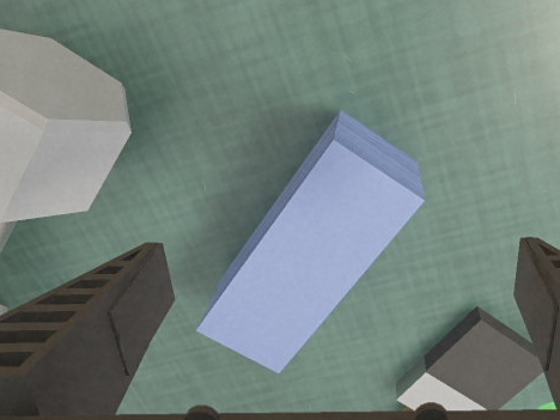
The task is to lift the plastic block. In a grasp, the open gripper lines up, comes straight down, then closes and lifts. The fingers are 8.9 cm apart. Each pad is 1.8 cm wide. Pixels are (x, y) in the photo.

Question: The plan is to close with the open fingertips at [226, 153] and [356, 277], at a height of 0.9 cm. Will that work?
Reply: Yes.
